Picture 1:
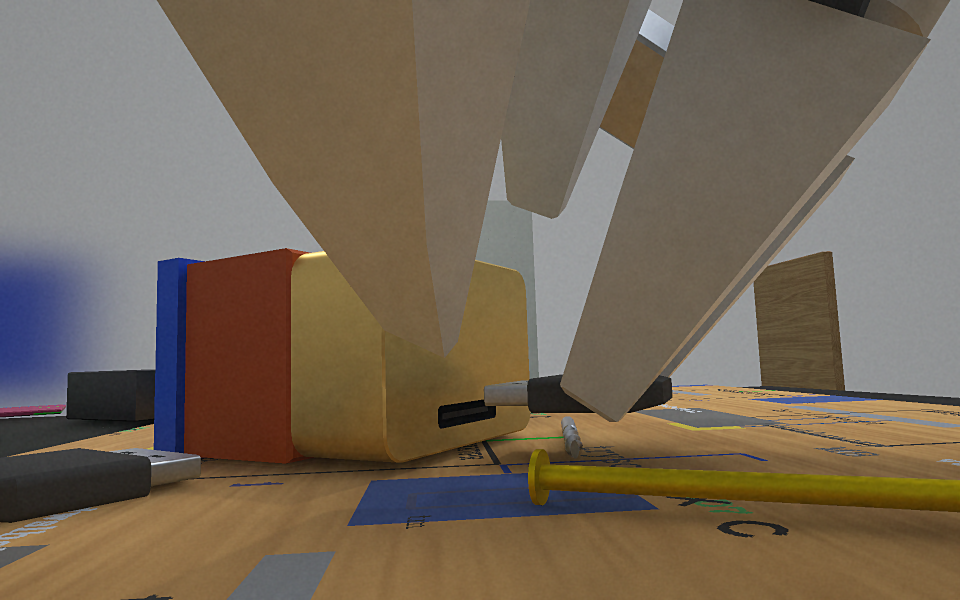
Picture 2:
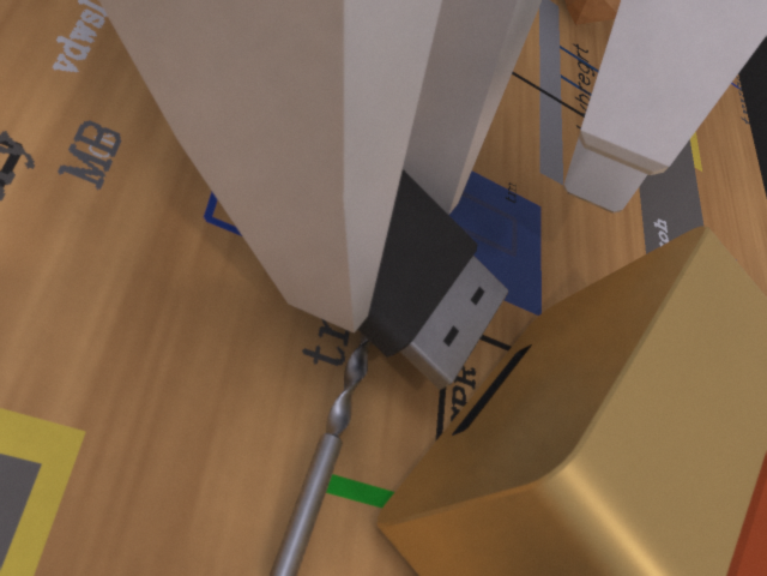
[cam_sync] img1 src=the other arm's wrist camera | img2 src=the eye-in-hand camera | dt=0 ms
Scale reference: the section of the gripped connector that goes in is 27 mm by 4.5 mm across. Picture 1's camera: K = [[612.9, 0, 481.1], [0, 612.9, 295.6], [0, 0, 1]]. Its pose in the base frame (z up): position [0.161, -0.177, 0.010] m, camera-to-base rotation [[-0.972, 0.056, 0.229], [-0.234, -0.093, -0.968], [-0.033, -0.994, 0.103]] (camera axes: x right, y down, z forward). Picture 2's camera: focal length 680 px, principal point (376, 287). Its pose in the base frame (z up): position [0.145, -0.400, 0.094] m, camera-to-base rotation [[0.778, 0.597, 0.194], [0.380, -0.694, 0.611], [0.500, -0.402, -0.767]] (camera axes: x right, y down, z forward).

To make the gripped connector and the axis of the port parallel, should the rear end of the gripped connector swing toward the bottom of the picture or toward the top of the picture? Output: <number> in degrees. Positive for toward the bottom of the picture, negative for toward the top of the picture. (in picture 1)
1
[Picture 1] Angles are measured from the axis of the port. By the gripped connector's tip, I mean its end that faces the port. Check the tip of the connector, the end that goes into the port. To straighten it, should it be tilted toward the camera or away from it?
Away from it
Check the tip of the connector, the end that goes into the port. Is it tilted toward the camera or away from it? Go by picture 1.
Toward the camera
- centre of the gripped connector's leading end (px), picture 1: (504, 392)
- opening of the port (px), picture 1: (469, 412)
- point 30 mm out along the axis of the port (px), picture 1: (585, 413)
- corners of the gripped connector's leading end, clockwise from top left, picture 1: (483, 385), (522, 380), (522, 397), (483, 406)
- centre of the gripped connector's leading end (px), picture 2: (476, 338)
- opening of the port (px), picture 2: (493, 387)
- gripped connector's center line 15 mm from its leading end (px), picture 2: (419, 282)
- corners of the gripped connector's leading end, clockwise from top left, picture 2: (496, 298), (510, 289), (452, 384), (437, 391)
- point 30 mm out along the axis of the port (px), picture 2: (393, 268)
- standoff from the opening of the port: 10.1 mm
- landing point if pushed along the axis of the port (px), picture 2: (510, 379)
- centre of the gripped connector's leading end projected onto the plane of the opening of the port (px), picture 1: (468, 392)
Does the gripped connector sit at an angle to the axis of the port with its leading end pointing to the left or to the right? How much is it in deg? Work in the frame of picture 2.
right, 5 degrees
